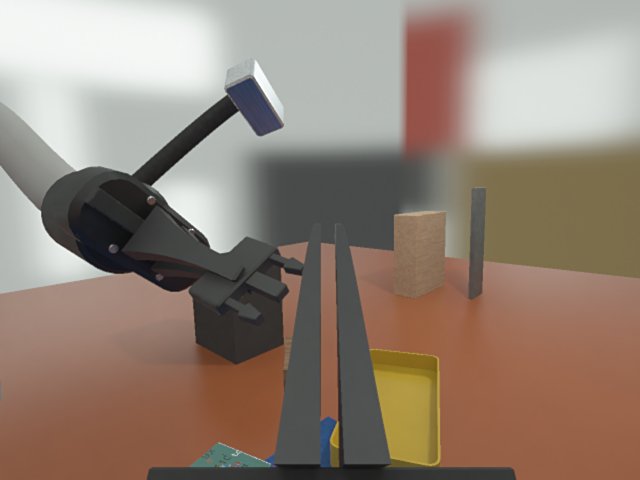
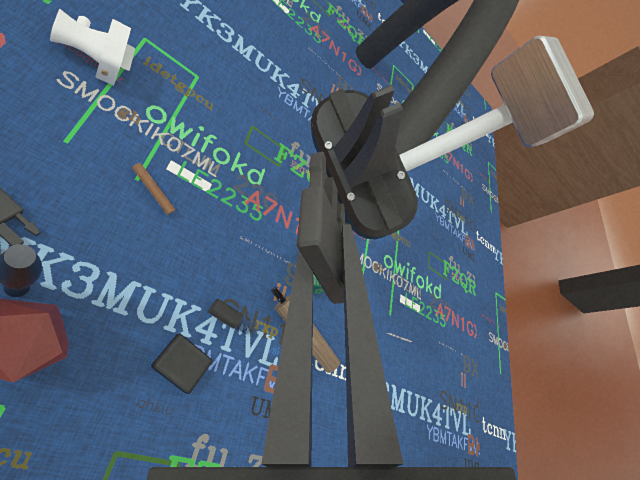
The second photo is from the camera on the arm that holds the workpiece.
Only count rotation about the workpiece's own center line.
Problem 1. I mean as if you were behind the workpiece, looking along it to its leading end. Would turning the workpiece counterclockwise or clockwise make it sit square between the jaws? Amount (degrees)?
Clockwise, 17°
